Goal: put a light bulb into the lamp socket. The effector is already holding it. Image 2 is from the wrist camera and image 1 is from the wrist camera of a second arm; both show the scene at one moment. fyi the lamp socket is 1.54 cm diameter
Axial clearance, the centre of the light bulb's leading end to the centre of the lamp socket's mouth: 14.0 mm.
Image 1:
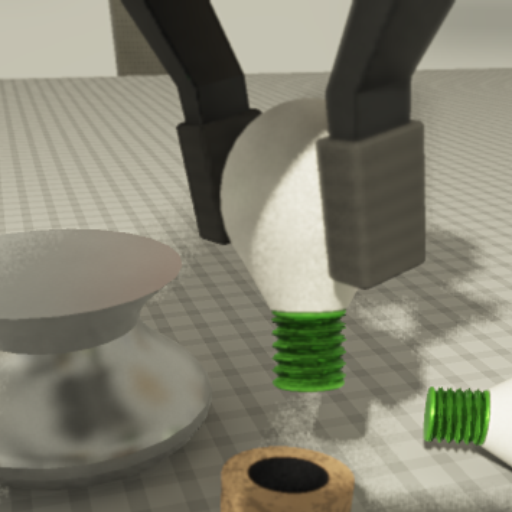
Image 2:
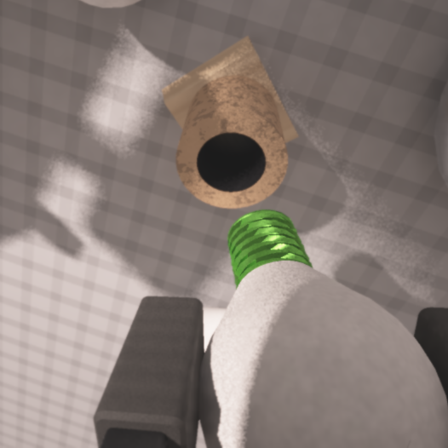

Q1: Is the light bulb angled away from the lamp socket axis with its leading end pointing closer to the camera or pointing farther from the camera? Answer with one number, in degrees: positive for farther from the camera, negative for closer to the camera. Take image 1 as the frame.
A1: -8
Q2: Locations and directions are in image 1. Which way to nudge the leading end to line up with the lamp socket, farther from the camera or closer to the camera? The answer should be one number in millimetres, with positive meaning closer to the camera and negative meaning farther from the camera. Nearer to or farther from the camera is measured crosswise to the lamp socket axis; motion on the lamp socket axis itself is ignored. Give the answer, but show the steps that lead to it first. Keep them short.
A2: Image 1: leading end at (309, 385), lamp socket at (288, 474)
Image 2: leading end at (260, 234), lamp socket at (230, 163)
Let g be the gap along the axis, d the offset away from image 1's camera, and s the offset to the right in image 1
s ≈ 2.4 mm
In image 1 it looks 17.0 mm out along the axis: 0.9 g + 0.44 d = 17.0
In image 2 it looks 6.4 mm across the axis (right is positive): 0.78 d - 0.62 s = 6.4
Solving: g = 13.9 mm, d = 10.1 mm
So: 10.1
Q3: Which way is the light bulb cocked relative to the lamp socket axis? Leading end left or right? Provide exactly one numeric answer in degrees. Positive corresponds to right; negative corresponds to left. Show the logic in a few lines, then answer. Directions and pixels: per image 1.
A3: Leading end at (309, 385)
30 mm back along its center line: (308, 210)
If it were straight, that would be at (324, 211)
The difference has a component of 16.6 px left
At about 5.92 px/mm, that's 16.6 / 5.92 = 2.8 mm
Its tail end leans asin(2.8 / 30) = 5° that way, so its leading end points right
So: 5
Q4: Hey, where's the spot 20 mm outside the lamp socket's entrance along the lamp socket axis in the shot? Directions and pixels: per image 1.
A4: (296, 369)
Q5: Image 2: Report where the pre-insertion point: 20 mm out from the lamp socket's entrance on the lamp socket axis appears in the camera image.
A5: (229, 220)
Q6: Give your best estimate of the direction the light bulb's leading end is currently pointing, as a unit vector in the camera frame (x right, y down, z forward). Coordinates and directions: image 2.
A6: [-0.06, -0.58, 0.82]
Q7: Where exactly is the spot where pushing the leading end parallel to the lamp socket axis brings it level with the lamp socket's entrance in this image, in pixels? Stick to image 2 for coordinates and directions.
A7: (257, 194)
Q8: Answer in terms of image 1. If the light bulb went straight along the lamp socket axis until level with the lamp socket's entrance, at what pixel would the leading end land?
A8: (302, 452)
